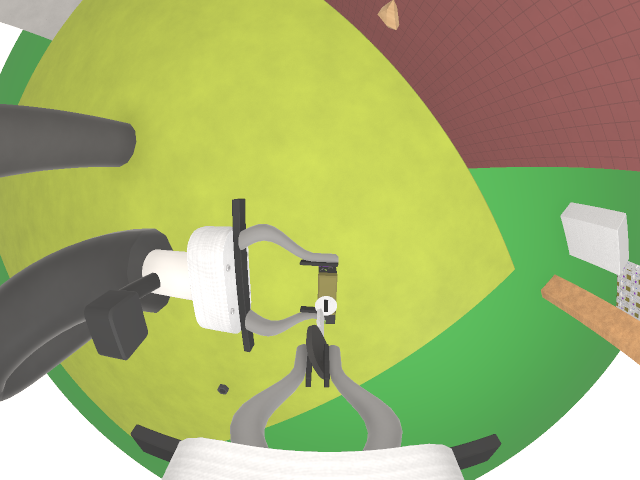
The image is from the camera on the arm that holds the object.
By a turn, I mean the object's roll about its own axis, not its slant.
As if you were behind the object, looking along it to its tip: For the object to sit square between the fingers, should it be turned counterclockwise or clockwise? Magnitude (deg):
Clockwise, 22.7°
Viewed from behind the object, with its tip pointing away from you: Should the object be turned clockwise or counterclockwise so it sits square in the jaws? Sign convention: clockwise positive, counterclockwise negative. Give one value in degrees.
22.7
